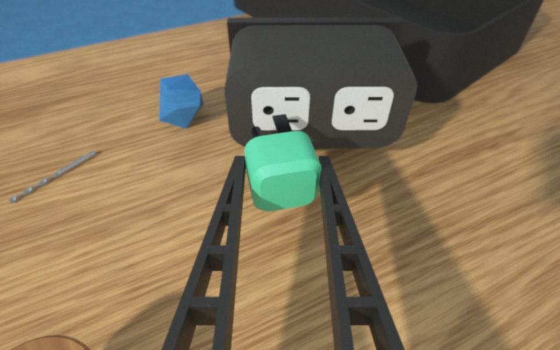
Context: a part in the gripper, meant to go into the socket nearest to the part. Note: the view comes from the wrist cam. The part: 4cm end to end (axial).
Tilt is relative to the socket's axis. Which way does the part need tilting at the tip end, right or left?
Right
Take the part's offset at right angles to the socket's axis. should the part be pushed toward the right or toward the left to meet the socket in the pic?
toward the right
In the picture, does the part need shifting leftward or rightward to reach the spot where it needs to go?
It needs shifting rightward.
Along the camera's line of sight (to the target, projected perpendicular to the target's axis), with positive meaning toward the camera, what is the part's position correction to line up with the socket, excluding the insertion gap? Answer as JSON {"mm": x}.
{"mm": 4.7}
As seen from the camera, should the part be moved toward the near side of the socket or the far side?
near
